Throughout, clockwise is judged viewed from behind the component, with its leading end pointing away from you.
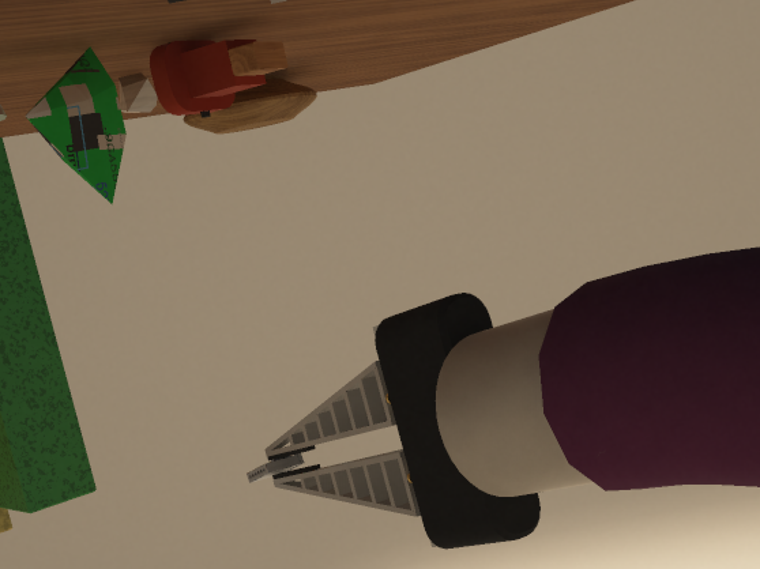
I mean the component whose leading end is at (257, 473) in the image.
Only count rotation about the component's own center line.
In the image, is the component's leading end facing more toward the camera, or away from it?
Toward

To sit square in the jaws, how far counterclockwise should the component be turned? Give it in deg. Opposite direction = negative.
+8.2
